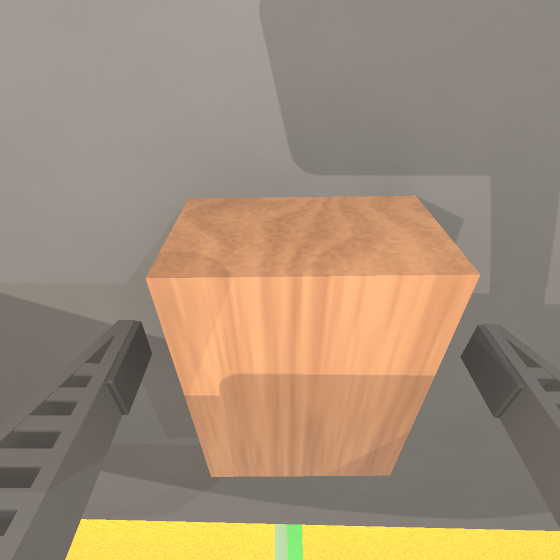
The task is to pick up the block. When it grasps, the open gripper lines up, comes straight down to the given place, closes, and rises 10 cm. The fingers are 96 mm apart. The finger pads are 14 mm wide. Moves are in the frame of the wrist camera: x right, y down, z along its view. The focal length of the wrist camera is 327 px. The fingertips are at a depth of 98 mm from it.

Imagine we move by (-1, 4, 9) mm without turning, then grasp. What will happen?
It's held firmly, and lifts cleanly.
